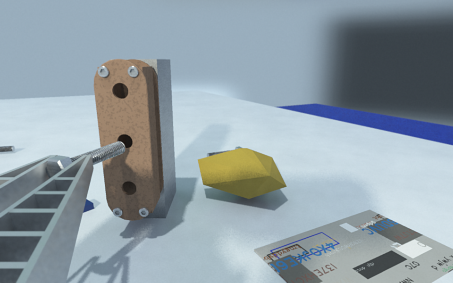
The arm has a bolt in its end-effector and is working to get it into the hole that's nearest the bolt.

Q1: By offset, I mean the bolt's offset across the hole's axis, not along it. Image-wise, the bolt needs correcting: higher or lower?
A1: Higher
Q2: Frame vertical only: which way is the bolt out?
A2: Toward the bottom
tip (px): (120, 147)
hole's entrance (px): (124, 141)
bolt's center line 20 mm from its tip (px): (86, 159)
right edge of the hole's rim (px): (132, 141)
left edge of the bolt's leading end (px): (115, 146)
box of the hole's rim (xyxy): [117, 134, 132, 149]
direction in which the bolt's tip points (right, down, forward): [0.37, -0.24, 0.90]
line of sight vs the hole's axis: 24°
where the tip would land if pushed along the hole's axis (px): (122, 145)
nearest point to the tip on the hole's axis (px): (122, 143)
